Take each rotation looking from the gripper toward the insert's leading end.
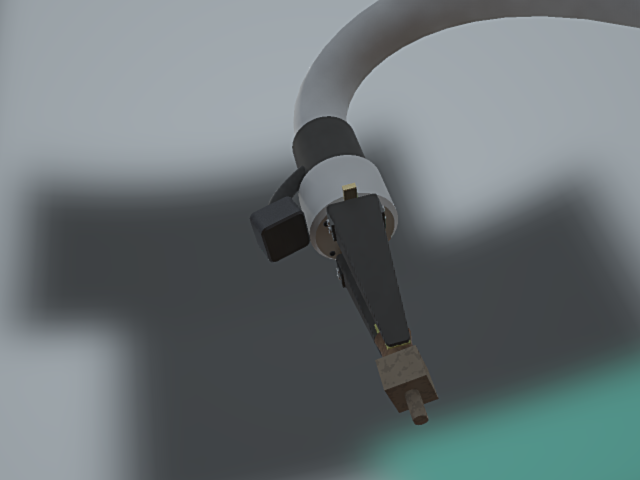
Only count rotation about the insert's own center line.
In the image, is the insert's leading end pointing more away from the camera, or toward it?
toward

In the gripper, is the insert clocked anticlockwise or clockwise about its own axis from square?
clockwise
